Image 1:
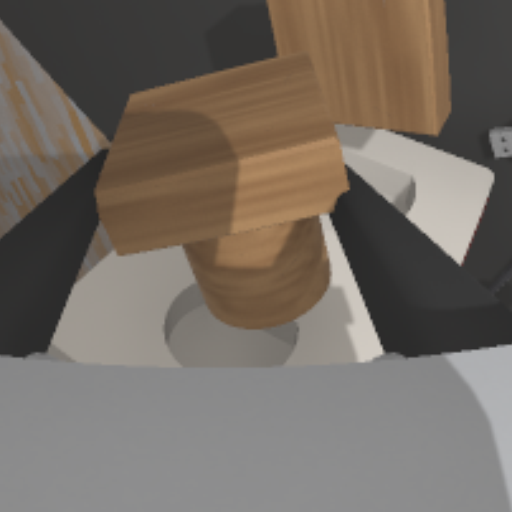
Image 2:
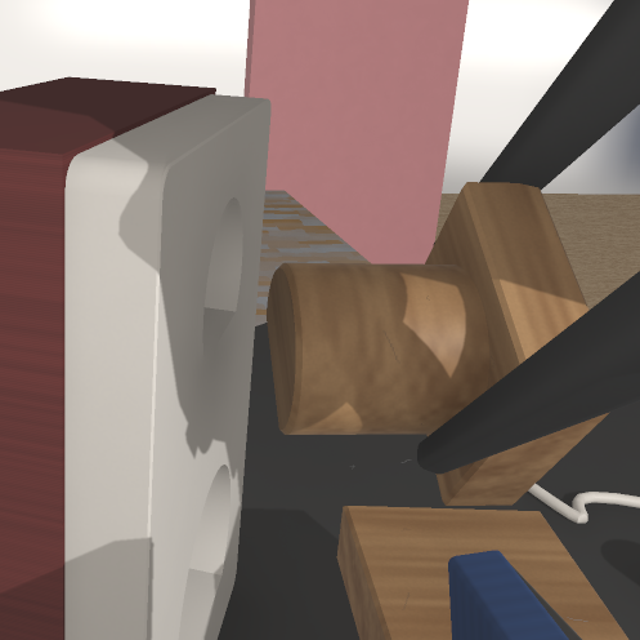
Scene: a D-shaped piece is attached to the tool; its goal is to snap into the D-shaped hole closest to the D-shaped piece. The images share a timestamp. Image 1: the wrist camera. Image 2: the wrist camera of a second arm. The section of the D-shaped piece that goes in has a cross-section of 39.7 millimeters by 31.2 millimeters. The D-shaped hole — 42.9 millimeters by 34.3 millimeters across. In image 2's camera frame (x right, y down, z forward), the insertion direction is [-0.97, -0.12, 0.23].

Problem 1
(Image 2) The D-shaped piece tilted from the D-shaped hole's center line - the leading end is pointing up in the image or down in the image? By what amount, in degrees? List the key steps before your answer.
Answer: Leading end at [278, 347]
50 mm back along its center line: [485, 348]
If it were straight, that would be at [504, 381]
The difference has a component of 28.9 px up in the image
At about 4.39 px/mm, that's 28.9 / 4.39 = 6.6 mm
Its tail end leans asin(6.6 / 50) = 8° that way, so its leading end points down in the image
So: Down, 8°
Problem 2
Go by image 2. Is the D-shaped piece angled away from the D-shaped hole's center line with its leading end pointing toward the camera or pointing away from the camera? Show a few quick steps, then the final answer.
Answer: If it were straight, the D-shaped piece would be seen about 84° from end-on
It's seen about 101° from end-on
Its tail end leans 101 - 84 = 17° away from the camera, so its leading end points toward the camera
So: Toward
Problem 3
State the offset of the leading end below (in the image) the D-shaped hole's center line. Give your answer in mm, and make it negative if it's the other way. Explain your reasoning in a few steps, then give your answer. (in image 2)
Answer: Leading end at [278, 347], D-shaped hole at [224, 286]
Gap along the axis ≈ 14.9 mm
Pushed straight in, it lands at [216, 338]
Its miss has a component of 52.6 px down in the image
Scale that way ≈ 4.21 px/mm
Offset = 52.6 / 4.21 = 12.5 mm
So: 12.5
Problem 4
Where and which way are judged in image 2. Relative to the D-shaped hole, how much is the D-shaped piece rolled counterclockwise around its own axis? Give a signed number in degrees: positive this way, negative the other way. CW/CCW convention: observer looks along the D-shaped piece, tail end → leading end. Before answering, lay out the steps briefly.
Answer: Across its leading end, its midline runs from [270, 282] to [287, 421]
Matched to the D-shaped hole, that would run from [266, 317] to [294, 384]
So it's rolled about 35° counterclockwise
So: 35
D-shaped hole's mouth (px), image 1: [231, 326]
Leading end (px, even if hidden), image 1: [267, 283]
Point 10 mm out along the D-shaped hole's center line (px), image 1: [231, 308]
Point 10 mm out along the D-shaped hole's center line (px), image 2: [265, 292]
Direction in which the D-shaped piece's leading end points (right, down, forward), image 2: [-1.00, -0.01, -0.08]
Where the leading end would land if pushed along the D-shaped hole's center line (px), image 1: [264, 310]
